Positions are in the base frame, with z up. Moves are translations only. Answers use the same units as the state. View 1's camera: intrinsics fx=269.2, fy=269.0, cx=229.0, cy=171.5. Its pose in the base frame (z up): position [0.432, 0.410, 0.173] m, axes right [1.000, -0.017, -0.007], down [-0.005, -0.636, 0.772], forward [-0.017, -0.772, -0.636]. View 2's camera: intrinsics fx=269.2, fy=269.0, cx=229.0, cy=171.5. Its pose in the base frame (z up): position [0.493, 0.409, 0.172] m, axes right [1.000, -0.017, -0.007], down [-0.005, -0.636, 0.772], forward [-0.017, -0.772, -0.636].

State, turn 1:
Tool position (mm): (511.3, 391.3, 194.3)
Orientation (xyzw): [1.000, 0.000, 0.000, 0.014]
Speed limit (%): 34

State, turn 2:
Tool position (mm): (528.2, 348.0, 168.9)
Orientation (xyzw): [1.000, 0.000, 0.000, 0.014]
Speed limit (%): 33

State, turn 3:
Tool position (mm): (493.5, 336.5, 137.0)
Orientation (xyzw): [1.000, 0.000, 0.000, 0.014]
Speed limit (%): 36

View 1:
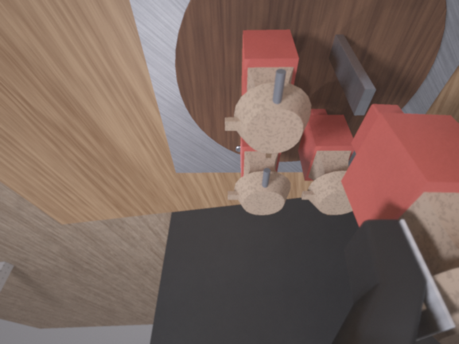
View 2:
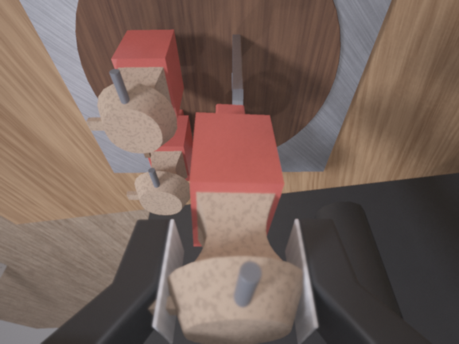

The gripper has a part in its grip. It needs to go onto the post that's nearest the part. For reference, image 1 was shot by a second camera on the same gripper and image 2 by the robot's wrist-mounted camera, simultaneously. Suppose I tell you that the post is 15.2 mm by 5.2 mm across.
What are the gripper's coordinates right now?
(493.5, 336.5, 137.0)
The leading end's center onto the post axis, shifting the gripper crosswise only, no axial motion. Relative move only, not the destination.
(4.2, -3.5, 0.0)
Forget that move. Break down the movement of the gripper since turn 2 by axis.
(-34.7, -11.5, -31.9)
